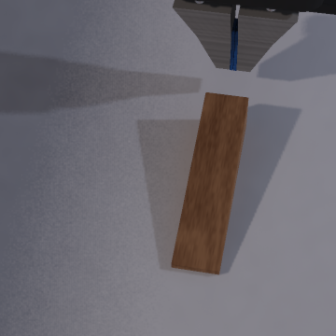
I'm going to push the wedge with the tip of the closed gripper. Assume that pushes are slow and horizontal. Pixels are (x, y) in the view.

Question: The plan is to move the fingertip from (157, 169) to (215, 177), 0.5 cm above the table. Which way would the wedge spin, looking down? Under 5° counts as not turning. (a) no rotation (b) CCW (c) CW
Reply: b
